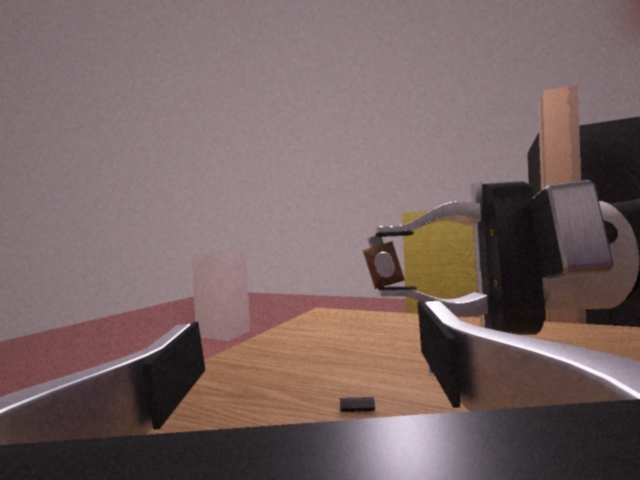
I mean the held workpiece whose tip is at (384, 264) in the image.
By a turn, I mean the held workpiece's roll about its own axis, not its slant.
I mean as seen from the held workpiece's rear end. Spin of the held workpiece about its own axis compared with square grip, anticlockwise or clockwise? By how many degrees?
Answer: clockwise, 15.1°

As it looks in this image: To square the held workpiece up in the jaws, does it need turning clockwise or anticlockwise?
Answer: clockwise
